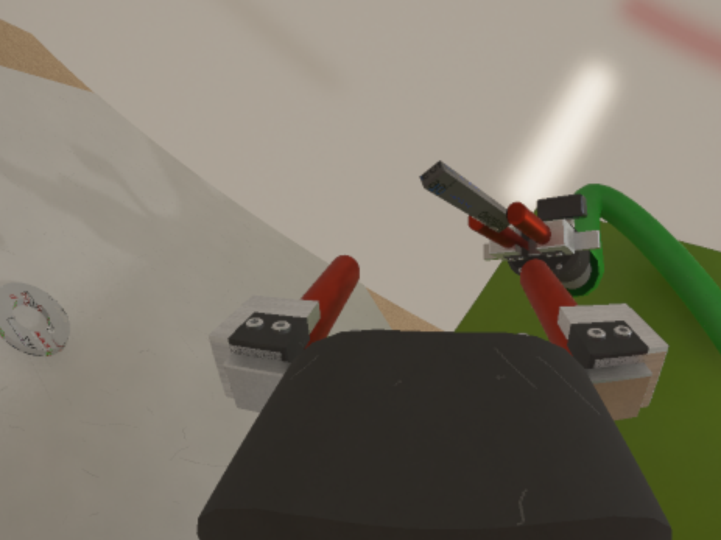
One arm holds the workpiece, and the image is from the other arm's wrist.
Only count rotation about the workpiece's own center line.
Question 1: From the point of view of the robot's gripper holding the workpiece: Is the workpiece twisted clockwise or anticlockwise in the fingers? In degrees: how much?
Clockwise, 28°
